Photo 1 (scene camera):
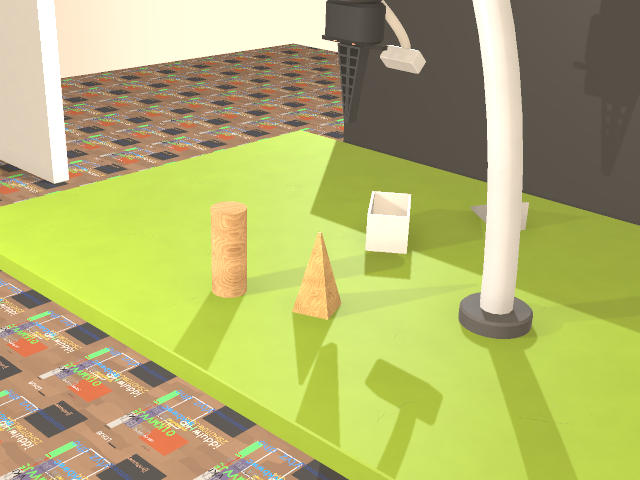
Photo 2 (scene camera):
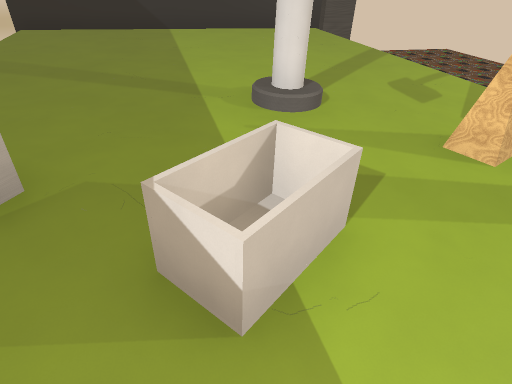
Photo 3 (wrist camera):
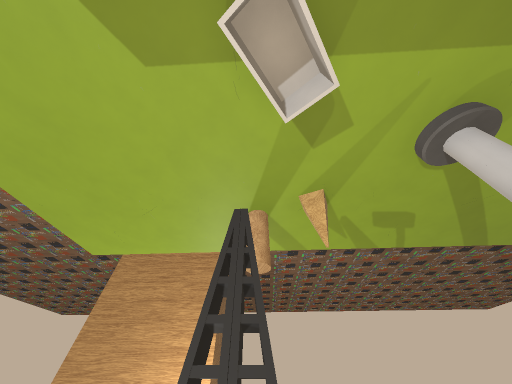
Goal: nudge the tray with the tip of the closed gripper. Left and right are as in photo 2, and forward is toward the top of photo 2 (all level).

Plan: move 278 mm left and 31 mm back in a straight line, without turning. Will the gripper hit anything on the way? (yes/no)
no
